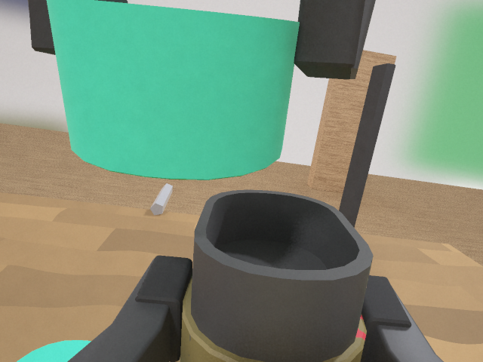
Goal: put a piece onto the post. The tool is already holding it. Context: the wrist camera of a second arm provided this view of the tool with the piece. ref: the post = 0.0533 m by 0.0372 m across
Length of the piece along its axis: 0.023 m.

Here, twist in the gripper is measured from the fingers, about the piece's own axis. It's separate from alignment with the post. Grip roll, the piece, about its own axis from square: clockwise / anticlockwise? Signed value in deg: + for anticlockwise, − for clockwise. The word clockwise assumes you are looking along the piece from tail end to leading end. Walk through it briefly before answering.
Across its leading end, its midline runs from (102, 118) to (279, 134)
Square in the fingers, that would run from (115, 112) to (277, 141)
So it's rolled about 16° anticlockwise
So: 16
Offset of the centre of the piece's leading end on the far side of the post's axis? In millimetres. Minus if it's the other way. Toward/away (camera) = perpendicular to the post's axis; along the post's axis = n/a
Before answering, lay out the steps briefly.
Leading end at (191, 126), post at (277, 220)
Gap along the axis ≈ 20.6 mm
Pushed straight on, it lands at (187, 211)
Its miss has a component of 2.0 px further from the camera
Scale that way ≈ 1.43 px/mm
Offset = 2.0 / 1.43 = 1.4 mm
So: 1.4
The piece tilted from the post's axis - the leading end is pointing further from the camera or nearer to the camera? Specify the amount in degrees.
Further, 12 degrees
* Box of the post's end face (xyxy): [194, 189, 372, 280]
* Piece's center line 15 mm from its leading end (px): (192, 56)
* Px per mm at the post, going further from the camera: 1.6
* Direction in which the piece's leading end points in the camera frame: [-0.09, 0.89, 0.45]
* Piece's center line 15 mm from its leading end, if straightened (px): (194, 56)
